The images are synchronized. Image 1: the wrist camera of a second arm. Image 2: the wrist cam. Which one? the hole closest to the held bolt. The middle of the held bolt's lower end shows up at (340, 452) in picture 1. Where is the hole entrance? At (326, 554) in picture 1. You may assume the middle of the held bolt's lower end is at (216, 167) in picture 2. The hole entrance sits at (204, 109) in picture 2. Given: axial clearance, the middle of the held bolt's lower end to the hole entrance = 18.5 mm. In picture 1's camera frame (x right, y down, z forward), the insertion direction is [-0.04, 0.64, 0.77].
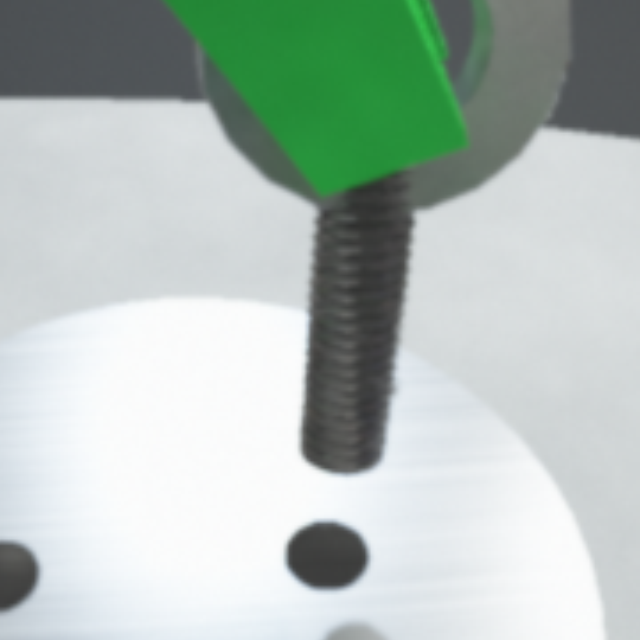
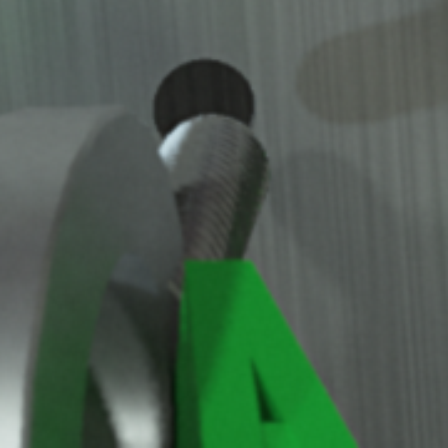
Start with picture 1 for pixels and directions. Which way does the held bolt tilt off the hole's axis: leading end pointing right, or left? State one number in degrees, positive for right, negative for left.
-1
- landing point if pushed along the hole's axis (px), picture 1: (333, 547)

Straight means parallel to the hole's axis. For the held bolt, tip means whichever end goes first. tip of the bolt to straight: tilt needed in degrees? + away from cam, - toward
+16°

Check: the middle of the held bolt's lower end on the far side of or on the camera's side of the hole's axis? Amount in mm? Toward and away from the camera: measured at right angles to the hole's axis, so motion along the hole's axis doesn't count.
far side, 1.1 mm

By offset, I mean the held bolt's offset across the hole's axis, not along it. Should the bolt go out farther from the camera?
No
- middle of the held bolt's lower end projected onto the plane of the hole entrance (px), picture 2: (194, 101)
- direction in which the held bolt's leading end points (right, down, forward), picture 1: [-0.08, 0.83, 0.55]
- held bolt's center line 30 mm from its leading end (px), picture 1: (368, 189)
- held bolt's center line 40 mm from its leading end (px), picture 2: (100, 389)
